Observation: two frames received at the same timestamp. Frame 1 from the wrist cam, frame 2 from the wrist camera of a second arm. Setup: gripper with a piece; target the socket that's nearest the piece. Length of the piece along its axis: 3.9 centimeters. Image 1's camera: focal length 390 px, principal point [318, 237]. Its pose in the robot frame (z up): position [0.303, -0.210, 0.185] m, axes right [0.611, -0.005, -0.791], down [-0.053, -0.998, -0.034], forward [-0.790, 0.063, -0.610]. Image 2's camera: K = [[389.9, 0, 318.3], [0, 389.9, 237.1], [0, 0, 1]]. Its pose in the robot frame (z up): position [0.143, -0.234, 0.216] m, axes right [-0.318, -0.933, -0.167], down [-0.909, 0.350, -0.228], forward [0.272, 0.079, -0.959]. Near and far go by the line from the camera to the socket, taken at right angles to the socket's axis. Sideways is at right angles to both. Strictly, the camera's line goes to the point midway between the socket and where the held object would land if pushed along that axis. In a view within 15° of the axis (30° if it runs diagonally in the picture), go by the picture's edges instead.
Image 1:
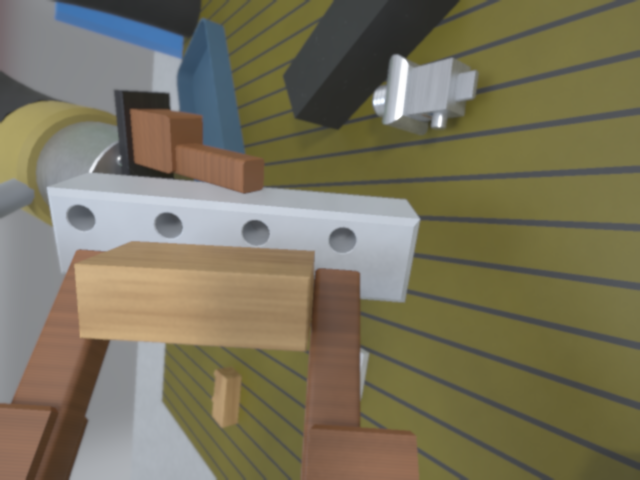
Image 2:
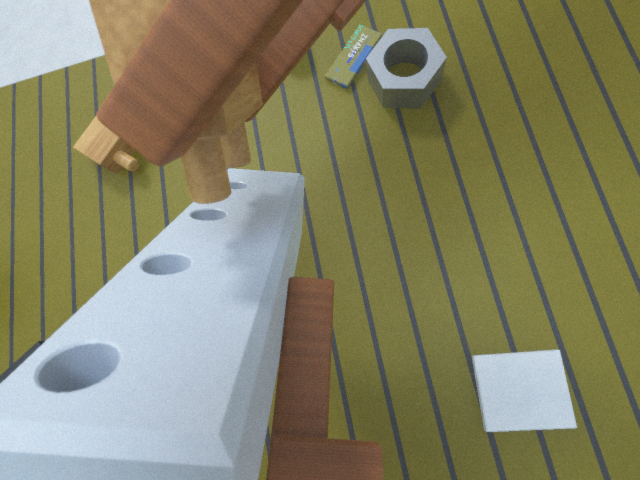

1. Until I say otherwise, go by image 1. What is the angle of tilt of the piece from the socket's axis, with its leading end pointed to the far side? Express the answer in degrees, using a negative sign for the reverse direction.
8.7
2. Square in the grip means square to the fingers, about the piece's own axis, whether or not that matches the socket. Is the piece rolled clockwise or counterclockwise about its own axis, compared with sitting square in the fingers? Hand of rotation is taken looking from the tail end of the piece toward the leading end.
counterclockwise
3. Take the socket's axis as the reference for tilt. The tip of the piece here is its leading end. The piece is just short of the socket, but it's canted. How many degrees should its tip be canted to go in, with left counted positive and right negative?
+4.3°
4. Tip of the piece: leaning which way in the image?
Right
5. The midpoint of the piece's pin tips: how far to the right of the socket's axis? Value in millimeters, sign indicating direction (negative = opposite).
-16.5
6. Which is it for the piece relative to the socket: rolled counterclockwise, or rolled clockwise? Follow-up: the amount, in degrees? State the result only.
2.3° counterclockwise
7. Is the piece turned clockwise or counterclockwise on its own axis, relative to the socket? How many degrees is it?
2.3° counterclockwise
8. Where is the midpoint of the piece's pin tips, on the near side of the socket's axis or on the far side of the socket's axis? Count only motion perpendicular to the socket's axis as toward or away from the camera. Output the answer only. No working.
far side
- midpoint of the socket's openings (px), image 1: [299, 237]
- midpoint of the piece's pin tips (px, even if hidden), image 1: [235, 262]
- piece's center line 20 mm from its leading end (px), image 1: [217, 281]
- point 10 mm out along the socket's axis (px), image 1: [297, 248]
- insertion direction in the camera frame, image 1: [0.02, -0.36, 0.93]
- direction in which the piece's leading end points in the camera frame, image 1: [0.04, -0.19, 0.98]
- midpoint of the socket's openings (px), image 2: [222, 197]
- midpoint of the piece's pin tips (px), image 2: [226, 179]
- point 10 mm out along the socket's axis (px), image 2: [221, 165]
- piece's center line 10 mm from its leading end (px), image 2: [217, 138]
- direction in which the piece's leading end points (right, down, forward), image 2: [0.10, 0.90, 0.41]
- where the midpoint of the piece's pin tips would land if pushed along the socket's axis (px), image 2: [227, 221]
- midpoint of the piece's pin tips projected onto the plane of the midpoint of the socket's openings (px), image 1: [242, 248]
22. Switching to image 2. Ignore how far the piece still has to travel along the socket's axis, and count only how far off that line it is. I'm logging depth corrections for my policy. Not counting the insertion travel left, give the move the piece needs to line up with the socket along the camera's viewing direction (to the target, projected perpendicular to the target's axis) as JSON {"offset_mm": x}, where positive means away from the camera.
{"offset_mm": 19.8}
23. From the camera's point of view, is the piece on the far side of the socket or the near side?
The near side
